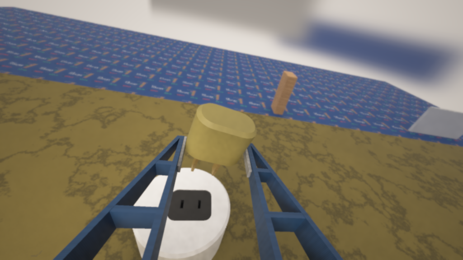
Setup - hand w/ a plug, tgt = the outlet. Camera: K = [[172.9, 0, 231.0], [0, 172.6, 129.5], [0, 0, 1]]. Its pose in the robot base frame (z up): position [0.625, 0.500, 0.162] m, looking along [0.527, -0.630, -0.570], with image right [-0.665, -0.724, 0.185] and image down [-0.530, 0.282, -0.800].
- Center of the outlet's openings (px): [190, 203]
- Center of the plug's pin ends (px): [202, 169]
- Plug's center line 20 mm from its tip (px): [213, 148]
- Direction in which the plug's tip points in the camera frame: [-0.39, 0.71, 0.59]
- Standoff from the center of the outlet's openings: 41 mm
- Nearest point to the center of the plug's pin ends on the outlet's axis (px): [194, 166]
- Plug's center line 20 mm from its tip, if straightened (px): [206, 144]
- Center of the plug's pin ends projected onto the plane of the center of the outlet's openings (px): [197, 206]
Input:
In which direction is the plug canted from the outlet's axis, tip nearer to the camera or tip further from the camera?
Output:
Further
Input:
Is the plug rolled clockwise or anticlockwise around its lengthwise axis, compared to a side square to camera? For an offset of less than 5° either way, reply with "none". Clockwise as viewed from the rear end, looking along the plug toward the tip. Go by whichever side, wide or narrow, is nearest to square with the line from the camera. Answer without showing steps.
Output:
Anticlockwise
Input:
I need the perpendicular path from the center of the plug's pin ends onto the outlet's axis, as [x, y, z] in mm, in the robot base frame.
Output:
[5.0, 2.8, 0.0]
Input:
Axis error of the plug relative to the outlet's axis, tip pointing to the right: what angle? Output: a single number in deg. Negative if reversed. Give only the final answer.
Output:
-12.0
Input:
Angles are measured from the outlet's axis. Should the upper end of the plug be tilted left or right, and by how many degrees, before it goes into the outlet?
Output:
Left, 12.0 degrees
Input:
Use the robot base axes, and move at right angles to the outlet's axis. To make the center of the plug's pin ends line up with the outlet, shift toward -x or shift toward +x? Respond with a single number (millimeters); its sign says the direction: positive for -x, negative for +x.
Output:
-5
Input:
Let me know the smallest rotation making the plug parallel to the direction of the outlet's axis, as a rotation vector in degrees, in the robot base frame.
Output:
[-6, 11, 0]
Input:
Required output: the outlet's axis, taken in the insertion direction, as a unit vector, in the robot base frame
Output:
[0.00, 0.00, -1.00]
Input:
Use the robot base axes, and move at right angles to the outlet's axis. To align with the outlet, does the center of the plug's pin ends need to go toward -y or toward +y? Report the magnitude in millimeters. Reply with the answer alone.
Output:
3 mm +y
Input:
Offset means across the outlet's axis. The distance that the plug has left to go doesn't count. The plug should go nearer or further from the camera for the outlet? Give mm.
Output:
Further, 2 mm.
